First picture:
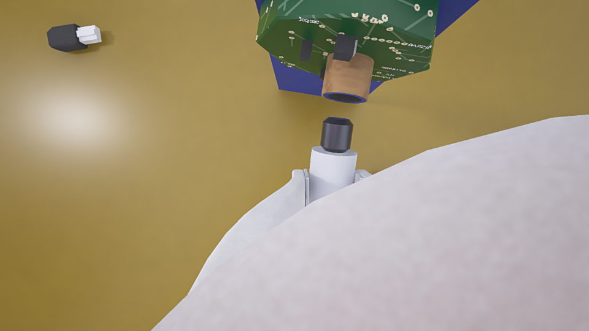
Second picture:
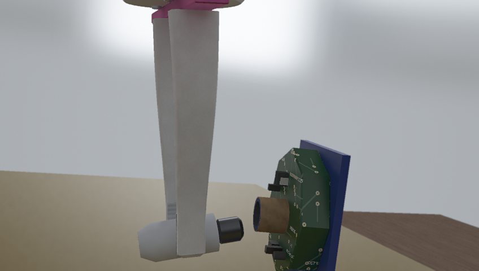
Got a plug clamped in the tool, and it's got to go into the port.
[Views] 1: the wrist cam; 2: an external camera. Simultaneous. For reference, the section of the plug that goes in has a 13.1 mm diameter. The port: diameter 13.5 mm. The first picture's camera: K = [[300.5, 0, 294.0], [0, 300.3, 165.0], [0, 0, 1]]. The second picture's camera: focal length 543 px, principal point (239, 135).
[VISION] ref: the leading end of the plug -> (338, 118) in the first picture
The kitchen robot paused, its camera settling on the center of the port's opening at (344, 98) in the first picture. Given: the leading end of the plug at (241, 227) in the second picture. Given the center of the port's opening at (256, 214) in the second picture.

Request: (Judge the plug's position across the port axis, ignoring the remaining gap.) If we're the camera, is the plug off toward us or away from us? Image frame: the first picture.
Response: away from us
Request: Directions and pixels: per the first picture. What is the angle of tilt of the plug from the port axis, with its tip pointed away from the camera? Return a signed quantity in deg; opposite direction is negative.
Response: -13.3
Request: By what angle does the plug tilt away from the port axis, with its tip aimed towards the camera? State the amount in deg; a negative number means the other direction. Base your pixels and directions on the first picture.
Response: 13.3
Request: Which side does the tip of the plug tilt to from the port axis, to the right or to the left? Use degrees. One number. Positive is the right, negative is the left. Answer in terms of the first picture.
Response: -1.8
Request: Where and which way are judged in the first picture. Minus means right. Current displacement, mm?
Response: 0.9 mm
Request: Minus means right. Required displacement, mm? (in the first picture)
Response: -0.9 mm
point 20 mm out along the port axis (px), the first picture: (336, 147)
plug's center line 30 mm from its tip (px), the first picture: (329, 185)
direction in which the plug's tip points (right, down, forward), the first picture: [0.09, -0.96, -0.26]
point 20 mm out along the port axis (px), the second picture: (219, 210)
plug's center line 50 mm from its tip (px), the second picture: (145, 243)
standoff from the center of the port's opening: 7.1 mm
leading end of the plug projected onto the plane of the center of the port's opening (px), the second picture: (255, 228)
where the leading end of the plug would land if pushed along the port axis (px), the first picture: (341, 101)
